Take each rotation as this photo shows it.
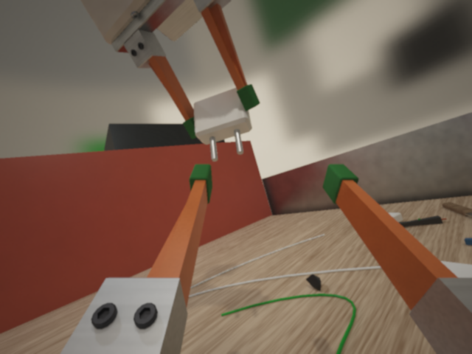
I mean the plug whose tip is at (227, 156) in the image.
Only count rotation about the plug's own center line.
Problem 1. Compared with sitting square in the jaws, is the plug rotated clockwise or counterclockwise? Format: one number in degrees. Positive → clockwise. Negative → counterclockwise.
14.9
